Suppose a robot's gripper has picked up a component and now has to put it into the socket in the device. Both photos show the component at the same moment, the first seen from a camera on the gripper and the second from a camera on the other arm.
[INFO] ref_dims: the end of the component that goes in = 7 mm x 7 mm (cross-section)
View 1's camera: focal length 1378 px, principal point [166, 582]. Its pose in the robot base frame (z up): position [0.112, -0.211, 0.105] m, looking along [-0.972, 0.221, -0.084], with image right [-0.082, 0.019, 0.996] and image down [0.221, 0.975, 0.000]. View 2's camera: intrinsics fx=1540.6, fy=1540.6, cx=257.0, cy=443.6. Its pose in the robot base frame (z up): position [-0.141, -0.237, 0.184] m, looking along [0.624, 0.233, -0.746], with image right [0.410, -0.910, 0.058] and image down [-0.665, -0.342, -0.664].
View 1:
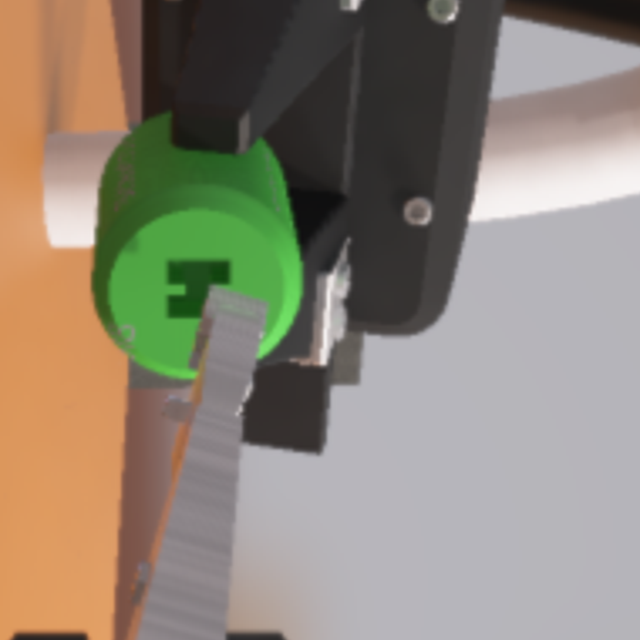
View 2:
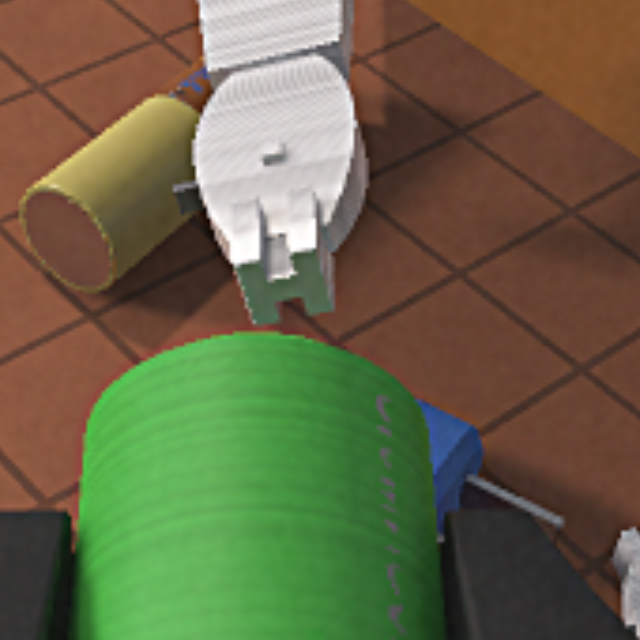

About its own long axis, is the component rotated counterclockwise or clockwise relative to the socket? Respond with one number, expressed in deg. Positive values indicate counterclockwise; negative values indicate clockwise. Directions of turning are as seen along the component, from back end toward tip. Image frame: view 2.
-15
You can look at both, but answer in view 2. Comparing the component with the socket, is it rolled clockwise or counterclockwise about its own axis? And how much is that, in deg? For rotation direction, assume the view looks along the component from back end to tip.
15° clockwise
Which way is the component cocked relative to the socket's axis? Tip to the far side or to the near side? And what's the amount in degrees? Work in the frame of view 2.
8° to the near side
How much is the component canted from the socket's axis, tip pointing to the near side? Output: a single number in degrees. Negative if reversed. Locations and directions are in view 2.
8
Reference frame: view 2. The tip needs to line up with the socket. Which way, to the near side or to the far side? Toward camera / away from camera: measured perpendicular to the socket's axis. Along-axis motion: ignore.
Far side
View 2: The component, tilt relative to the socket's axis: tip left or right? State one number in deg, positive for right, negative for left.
0
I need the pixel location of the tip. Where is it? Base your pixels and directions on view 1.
[231, 317]
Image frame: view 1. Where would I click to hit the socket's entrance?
[198, 289]
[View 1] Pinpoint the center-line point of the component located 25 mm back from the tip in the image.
[210, 426]
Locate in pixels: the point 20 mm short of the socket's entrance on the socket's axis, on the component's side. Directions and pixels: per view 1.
[203, 366]
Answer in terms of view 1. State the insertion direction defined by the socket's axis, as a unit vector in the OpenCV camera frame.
[-0.01, -0.60, 0.80]
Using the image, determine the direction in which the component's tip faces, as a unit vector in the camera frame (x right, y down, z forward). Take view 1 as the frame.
[0.13, -0.60, 0.79]
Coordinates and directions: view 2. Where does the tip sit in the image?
[284, 288]
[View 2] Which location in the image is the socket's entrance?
[264, 424]
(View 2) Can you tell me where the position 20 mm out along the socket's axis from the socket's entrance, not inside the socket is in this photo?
[263, 242]
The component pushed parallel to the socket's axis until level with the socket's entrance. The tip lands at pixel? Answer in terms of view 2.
[286, 395]
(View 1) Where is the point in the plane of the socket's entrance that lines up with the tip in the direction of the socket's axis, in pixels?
[227, 277]
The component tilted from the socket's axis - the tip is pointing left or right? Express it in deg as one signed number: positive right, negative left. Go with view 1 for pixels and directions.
8
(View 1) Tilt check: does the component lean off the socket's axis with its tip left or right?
Right
